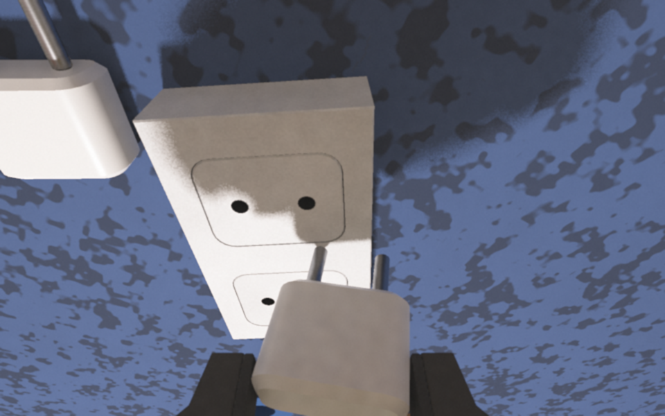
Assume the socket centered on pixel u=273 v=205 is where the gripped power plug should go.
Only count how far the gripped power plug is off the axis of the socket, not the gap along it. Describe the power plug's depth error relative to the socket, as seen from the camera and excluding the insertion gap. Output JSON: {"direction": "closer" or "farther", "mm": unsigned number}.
{"direction": "farther", "mm": 15.4}
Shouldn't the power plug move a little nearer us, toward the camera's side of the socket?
Yes
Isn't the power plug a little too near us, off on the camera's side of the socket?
No
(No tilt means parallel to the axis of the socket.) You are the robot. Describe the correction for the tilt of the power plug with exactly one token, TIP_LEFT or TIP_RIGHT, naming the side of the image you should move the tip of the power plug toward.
TIP_LEFT
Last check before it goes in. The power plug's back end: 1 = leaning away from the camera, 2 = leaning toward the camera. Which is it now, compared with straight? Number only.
1
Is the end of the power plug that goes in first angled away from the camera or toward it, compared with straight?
toward
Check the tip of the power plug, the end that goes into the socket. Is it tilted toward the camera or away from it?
Toward the camera
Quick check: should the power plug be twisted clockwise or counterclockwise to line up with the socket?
counterclockwise
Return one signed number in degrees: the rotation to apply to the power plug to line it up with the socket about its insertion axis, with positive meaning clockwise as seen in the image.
-3
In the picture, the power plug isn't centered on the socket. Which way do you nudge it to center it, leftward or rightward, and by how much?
Leftward, 23.6 mm
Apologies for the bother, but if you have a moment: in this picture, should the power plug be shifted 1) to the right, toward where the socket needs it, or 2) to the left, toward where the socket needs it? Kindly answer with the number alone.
2
